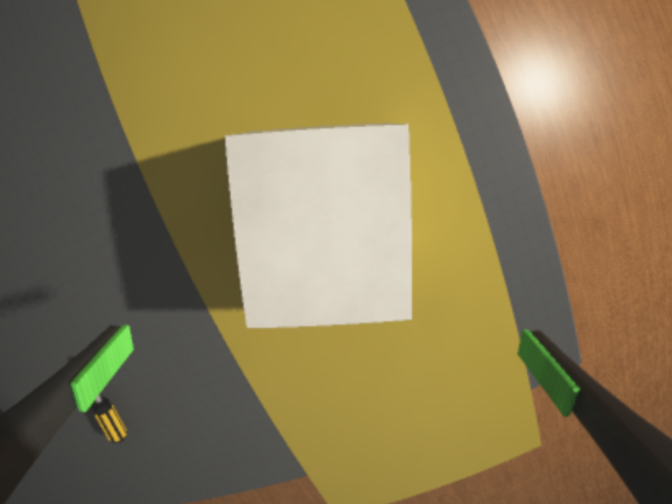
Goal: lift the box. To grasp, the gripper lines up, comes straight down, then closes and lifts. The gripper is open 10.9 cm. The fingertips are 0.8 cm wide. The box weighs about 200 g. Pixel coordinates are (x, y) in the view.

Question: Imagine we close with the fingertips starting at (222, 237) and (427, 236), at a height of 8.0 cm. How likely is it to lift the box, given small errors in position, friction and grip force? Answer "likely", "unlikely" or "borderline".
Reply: borderline
